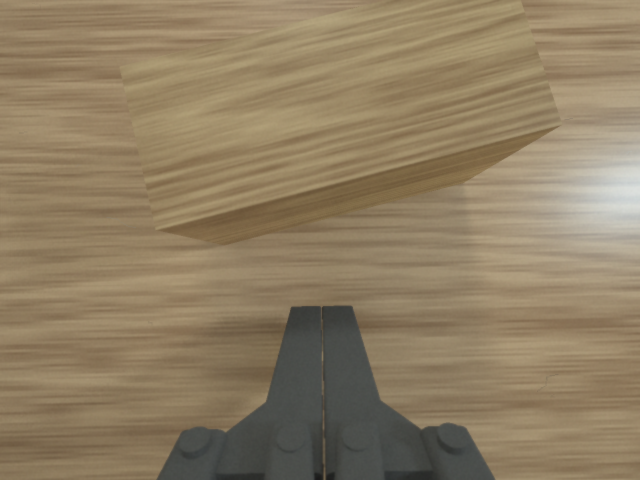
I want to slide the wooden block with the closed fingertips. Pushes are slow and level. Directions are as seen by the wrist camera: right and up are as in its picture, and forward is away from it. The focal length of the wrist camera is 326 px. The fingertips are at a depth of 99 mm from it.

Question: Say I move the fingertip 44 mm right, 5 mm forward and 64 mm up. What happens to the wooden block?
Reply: It slides, and turns counterclockwise by about 25° (seen from above).
